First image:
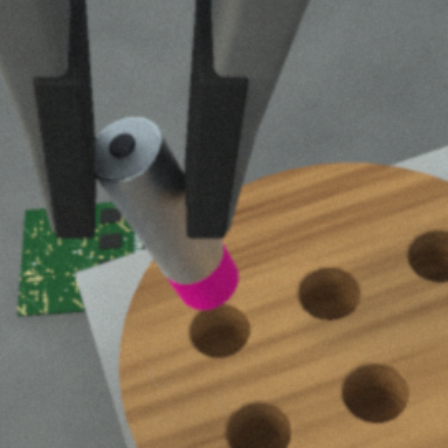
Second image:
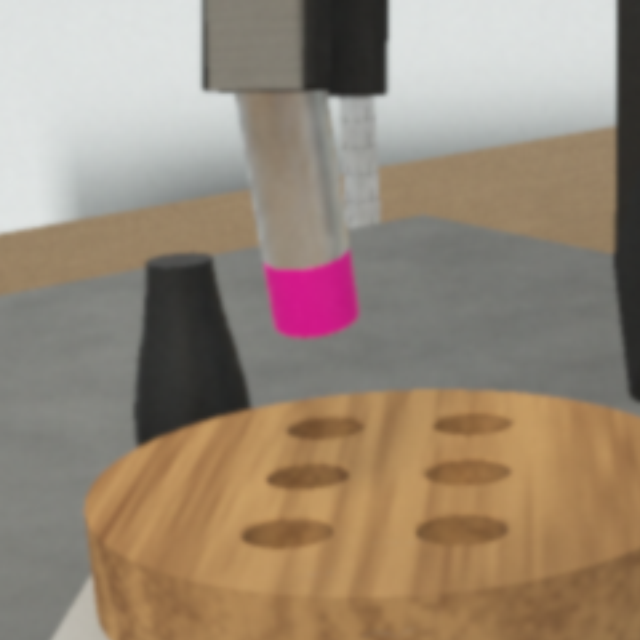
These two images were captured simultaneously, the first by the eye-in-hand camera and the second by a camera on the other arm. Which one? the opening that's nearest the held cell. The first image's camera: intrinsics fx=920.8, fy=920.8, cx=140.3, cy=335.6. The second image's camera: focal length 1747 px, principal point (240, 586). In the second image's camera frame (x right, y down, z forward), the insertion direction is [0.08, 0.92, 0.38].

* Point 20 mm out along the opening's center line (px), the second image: (279, 422)
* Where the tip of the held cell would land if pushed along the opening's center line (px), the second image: (330, 533)

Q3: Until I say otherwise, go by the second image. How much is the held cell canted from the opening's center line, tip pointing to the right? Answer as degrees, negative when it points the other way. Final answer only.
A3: 5
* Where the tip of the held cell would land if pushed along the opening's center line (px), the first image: (223, 356)
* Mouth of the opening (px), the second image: (287, 531)

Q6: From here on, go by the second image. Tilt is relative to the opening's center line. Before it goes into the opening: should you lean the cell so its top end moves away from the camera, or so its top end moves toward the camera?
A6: away

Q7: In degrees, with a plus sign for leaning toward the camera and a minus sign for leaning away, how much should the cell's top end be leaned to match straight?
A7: -11°
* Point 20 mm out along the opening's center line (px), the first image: (212, 292)
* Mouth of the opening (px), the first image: (219, 329)
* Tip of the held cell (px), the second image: (316, 320)
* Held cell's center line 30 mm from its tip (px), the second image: (289, 146)
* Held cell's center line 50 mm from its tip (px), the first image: (123, 147)
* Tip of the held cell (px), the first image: (208, 282)

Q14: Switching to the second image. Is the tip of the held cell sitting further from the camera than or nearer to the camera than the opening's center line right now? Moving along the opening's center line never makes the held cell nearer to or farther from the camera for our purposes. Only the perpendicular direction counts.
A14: Nearer

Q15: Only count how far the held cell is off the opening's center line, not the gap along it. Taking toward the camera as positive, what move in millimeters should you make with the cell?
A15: -2.5 mm

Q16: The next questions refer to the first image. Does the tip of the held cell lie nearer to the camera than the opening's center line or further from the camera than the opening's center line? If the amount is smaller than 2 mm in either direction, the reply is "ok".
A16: Nearer

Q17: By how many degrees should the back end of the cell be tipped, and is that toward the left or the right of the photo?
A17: 12°, toward the right.

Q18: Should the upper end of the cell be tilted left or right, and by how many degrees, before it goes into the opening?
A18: Right, 12 degrees
